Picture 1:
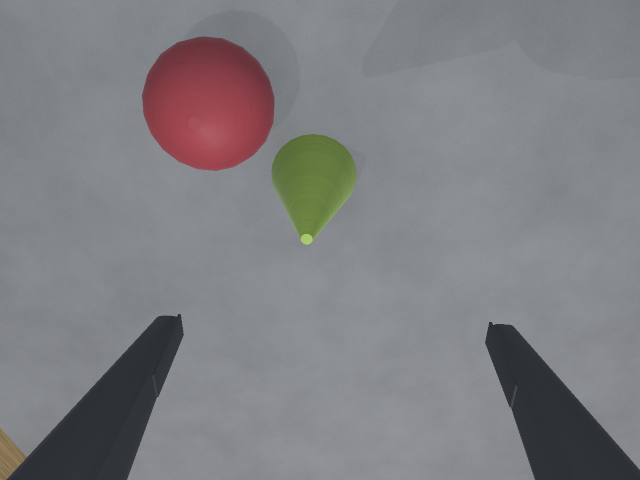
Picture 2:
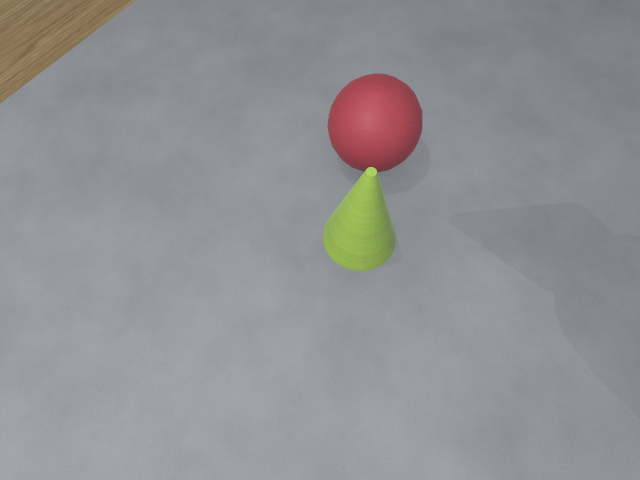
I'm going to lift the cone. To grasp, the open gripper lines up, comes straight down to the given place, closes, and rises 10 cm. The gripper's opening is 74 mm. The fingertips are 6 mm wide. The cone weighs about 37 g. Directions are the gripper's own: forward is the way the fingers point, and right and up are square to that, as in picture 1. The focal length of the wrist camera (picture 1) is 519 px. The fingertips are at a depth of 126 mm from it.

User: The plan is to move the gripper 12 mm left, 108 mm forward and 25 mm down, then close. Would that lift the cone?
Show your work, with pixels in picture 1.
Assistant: Open fingertips: (225, 218) and (390, 222)
Their height above the table: 48 mm
Way in: clear.
The fingers overlap it by 22 mm from their tips.
Width at the pads: 16 mm
Once gripped, the pads press on it about 15° from head-on.
Weight: about 37 g
Center of mass: (312, 190), 3 mm horizontally from the middle of where it's gripped
The pads can hold that.
Answer: Yes
